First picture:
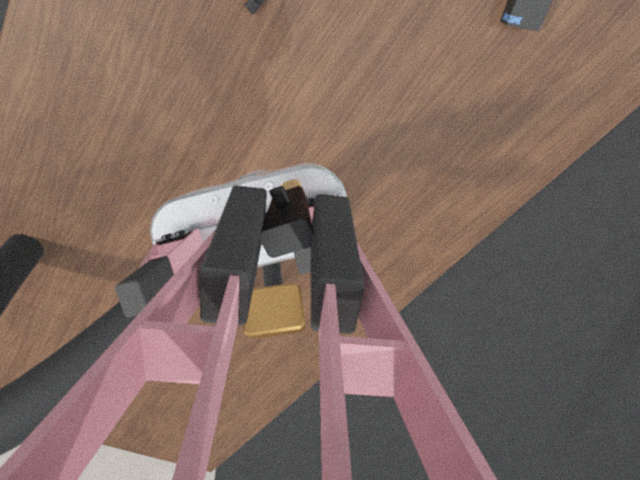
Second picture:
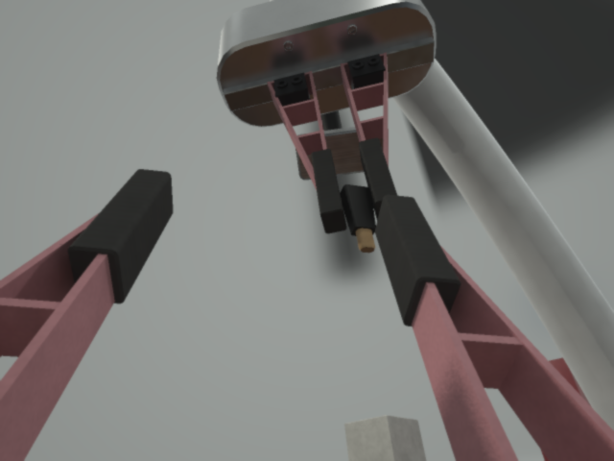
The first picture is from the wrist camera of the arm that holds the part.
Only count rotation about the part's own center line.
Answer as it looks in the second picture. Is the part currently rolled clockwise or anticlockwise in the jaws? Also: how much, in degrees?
27° clockwise
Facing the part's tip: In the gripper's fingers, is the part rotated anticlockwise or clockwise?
clockwise
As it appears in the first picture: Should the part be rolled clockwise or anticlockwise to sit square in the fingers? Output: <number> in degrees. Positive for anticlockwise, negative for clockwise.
-27
